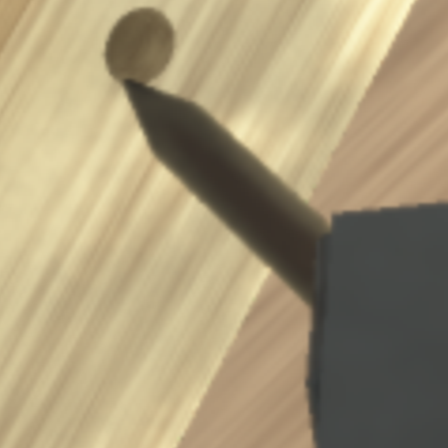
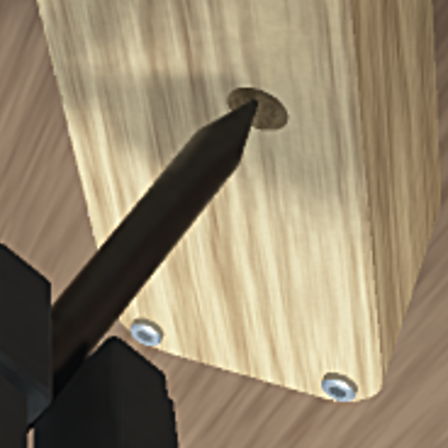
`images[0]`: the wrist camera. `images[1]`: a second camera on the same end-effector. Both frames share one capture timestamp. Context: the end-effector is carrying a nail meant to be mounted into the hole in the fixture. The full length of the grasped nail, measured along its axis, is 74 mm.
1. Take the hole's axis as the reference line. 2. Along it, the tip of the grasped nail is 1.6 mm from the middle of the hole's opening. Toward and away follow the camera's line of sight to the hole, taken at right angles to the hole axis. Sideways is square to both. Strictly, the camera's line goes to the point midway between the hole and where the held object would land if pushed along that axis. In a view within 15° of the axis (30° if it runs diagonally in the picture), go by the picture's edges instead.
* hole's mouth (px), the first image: [140, 46]
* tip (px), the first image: [126, 82]
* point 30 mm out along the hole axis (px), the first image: [334, 151]
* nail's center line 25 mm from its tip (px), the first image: [287, 234]
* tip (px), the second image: [255, 102]
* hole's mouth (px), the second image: [257, 109]
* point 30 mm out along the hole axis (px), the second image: [162, 329]
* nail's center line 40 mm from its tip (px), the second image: [56, 346]
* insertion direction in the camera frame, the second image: [0.40, -0.64, 0.65]
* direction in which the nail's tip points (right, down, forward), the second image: [0.55, -0.48, 0.68]
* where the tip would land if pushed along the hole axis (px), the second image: [259, 91]
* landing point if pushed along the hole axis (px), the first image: [116, 77]
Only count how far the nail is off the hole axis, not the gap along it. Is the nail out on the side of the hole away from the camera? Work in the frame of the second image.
No
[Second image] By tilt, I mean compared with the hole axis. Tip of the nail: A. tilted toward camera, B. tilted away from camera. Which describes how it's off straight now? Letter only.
B
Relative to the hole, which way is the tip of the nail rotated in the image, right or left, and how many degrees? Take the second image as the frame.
Right, 11 degrees
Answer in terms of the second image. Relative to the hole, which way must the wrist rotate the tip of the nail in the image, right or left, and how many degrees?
Left, 11 degrees
